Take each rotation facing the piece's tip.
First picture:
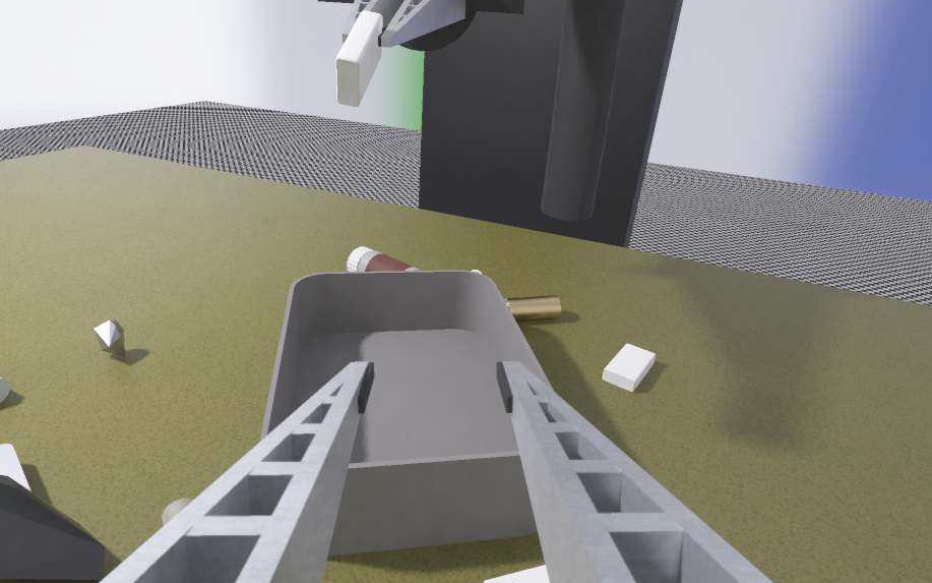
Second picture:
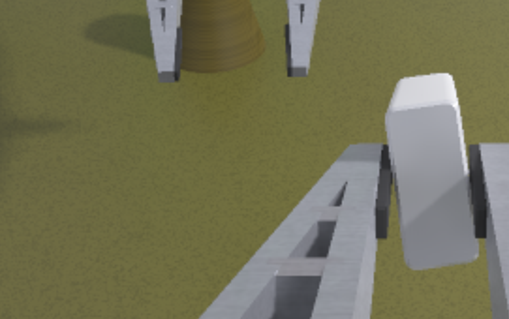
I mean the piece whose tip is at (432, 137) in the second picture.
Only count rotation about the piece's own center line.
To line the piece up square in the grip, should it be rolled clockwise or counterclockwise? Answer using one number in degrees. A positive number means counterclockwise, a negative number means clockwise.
8

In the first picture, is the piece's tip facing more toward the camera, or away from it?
toward

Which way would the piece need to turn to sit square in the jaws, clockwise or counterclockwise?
counterclockwise
